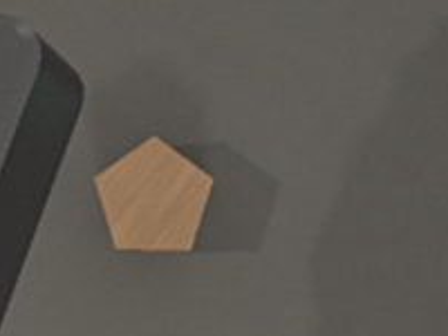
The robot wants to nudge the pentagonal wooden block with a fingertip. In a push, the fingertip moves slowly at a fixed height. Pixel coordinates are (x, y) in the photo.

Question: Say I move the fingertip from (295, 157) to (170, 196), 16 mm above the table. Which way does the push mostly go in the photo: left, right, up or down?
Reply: left

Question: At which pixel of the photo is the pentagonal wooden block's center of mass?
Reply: (153, 201)

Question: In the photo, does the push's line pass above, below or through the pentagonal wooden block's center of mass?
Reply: Through it

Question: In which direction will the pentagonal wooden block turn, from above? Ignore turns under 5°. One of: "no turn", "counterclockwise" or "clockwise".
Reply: no turn
